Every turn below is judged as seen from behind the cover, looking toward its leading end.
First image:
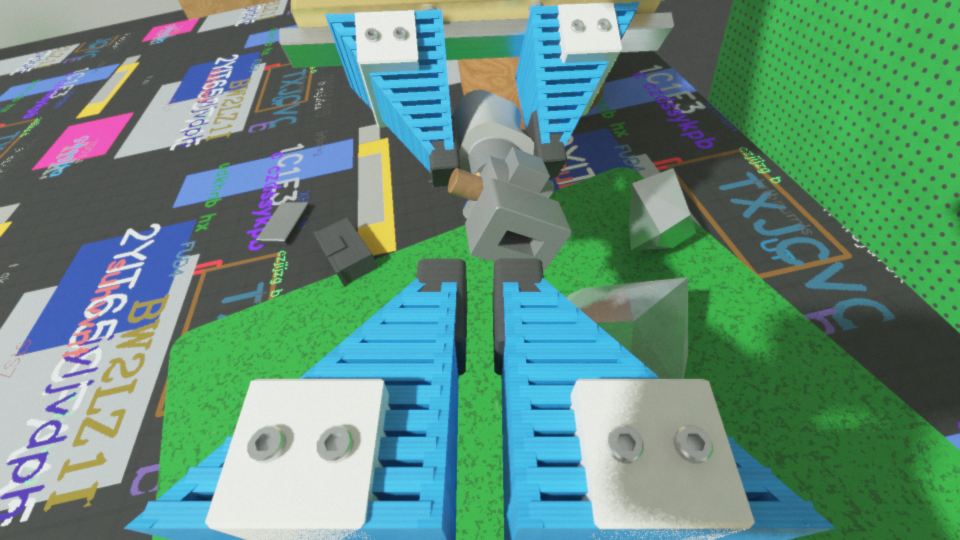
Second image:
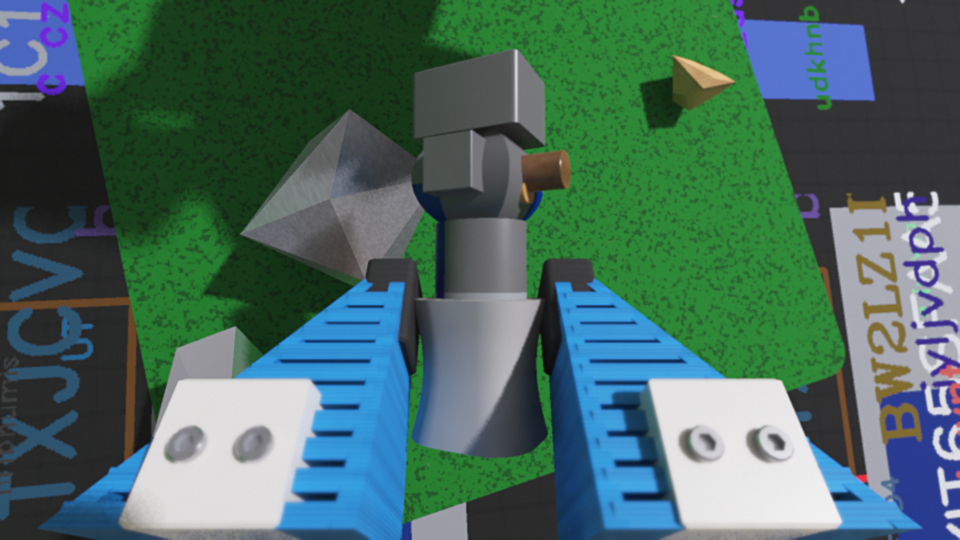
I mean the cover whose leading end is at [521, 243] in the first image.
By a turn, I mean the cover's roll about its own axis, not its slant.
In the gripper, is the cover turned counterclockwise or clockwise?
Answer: counterclockwise

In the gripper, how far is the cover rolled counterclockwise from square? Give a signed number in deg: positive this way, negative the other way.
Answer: 26
